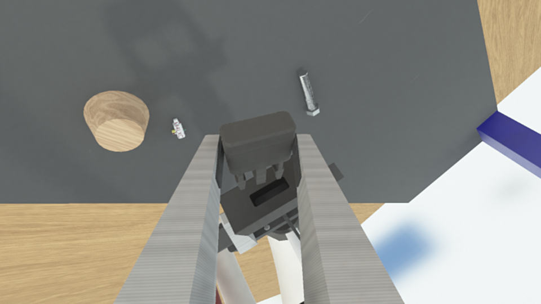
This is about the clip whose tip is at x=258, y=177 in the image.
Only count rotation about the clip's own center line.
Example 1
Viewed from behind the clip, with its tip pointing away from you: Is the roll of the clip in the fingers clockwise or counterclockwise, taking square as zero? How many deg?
17° counterclockwise
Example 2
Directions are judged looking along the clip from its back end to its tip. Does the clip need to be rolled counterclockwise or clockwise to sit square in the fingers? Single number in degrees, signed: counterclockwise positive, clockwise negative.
-17
